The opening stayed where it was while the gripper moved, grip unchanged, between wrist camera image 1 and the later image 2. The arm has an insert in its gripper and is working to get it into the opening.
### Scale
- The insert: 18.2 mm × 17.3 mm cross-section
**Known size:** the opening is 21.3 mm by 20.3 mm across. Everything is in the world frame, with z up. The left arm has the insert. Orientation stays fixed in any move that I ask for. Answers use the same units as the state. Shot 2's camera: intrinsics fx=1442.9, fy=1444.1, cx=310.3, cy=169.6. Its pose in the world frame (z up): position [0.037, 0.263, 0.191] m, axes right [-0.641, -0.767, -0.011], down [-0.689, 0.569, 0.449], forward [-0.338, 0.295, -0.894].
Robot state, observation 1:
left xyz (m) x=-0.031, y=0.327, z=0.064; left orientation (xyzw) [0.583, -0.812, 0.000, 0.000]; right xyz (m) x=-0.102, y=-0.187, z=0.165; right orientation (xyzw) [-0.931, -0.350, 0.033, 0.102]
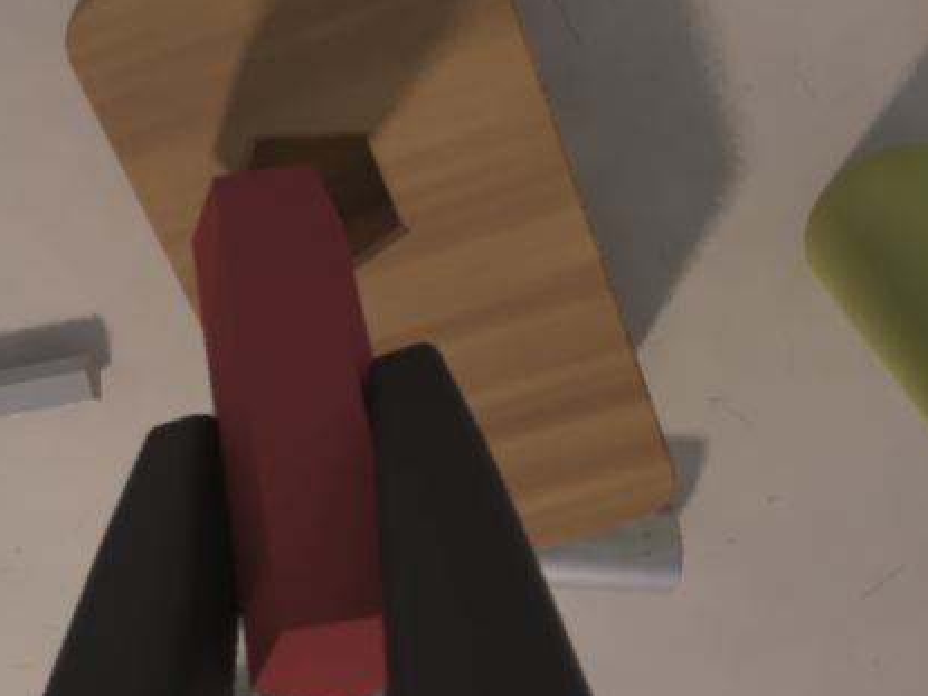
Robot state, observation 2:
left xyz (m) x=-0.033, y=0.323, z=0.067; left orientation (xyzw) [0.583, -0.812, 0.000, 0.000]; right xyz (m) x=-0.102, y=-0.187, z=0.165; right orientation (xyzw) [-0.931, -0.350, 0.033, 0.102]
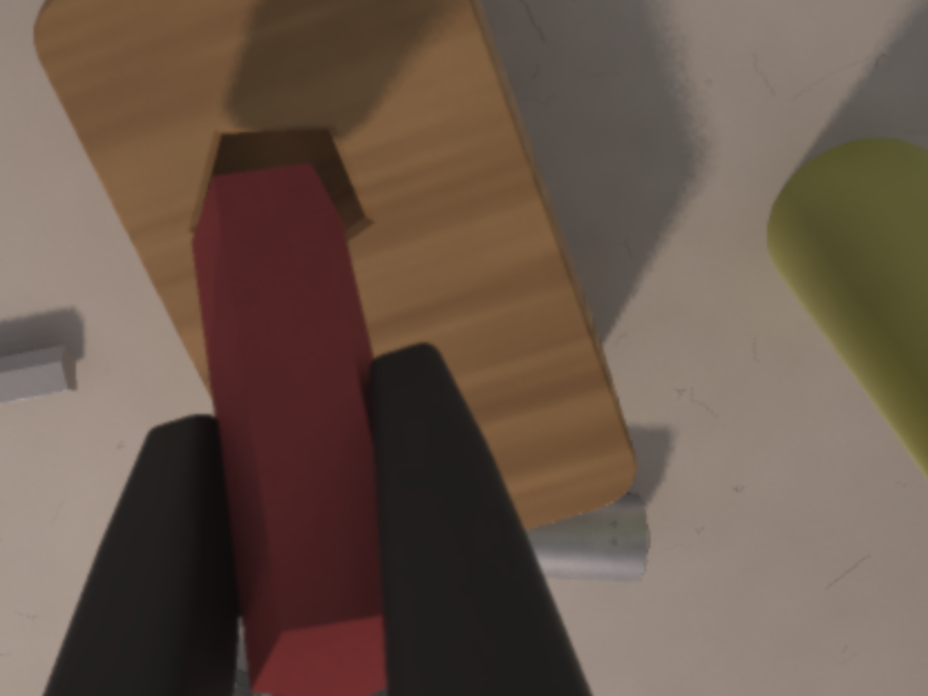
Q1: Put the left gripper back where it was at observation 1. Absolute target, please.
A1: x=-0.031, y=0.327, z=0.064
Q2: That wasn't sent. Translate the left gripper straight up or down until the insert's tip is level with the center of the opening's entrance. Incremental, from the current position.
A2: x=0.000, y=0.000, z=-0.010
